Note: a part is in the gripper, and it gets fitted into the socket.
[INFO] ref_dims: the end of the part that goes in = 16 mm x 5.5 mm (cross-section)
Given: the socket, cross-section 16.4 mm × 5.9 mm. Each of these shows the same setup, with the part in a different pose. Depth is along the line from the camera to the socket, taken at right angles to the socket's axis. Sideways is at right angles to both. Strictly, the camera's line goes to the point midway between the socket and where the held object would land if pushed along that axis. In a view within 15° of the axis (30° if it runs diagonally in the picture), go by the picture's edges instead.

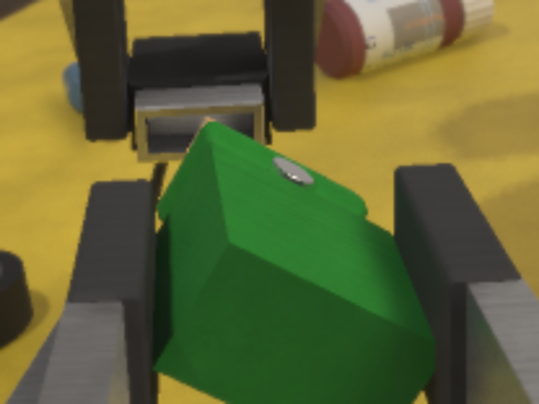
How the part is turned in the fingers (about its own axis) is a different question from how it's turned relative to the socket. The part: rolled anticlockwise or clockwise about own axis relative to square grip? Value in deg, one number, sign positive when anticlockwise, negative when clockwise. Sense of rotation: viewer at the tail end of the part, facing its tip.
-32
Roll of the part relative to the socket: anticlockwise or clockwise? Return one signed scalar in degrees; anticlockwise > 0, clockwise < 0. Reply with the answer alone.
-32
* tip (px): [249, 159]

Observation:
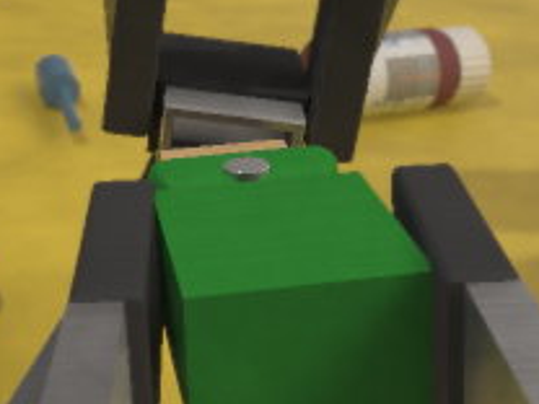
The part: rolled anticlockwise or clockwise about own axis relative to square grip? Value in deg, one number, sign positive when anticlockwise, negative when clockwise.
0
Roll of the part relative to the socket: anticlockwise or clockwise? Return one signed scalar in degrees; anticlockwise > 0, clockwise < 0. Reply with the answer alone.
11
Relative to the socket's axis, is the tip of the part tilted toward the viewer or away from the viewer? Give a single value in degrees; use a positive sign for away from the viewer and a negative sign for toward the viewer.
-1
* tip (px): [222, 163]

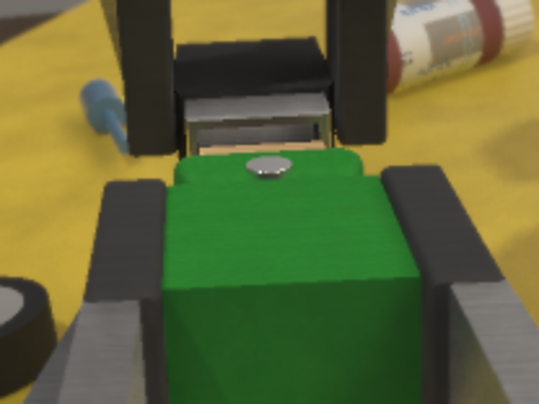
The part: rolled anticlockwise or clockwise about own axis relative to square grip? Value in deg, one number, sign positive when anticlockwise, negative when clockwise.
0
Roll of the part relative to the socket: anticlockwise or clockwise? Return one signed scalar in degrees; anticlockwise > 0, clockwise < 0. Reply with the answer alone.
0
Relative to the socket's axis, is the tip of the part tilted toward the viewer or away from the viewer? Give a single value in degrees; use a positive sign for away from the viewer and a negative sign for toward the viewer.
0
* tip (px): [261, 163]

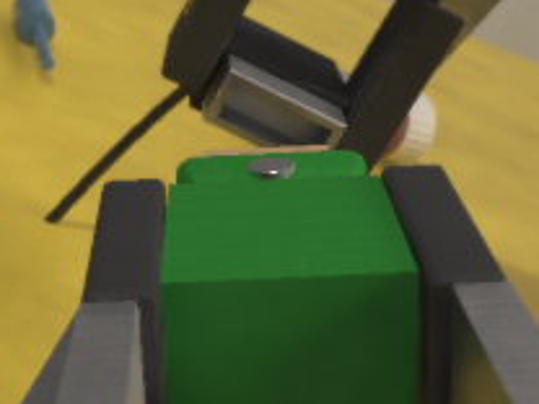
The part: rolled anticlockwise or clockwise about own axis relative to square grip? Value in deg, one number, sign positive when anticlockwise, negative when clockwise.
0
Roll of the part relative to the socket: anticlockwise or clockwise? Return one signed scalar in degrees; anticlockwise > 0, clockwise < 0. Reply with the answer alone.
30
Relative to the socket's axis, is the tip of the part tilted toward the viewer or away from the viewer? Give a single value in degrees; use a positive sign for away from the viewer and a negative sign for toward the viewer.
1
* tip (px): [266, 166]

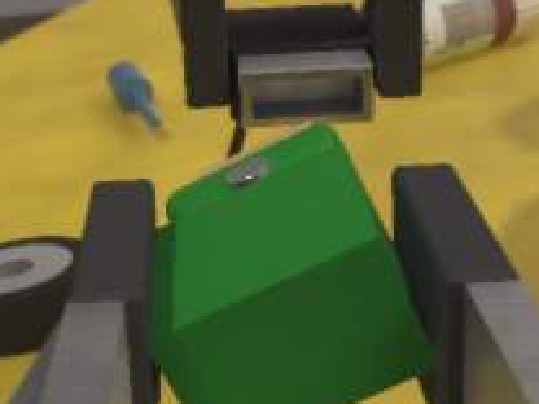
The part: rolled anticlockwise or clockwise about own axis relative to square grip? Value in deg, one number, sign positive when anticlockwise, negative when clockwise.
24
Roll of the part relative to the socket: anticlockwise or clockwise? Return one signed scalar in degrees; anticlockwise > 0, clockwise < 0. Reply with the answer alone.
24
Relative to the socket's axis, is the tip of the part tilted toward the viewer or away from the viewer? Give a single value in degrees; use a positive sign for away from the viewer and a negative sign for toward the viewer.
0
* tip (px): [262, 163]

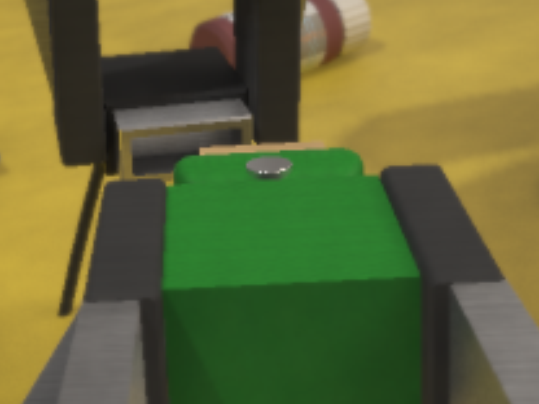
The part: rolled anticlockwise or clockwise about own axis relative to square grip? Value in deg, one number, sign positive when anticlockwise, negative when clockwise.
0
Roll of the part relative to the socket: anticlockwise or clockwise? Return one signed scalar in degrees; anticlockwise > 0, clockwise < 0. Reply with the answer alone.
0
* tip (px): [261, 163]

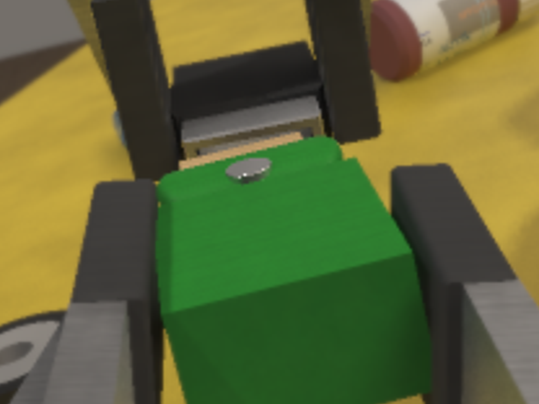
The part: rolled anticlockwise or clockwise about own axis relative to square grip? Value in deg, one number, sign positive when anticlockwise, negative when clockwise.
10
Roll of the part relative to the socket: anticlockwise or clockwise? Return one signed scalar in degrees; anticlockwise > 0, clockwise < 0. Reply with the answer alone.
2
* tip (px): [243, 165]

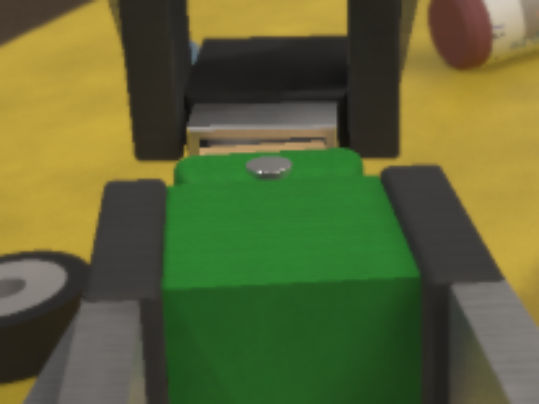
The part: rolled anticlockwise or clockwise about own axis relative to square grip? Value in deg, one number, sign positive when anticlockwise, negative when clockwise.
0
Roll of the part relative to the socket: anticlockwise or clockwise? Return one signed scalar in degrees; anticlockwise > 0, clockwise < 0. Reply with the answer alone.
0
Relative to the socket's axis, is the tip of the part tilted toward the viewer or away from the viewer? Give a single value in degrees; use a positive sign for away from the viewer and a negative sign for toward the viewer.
4
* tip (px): [261, 163]
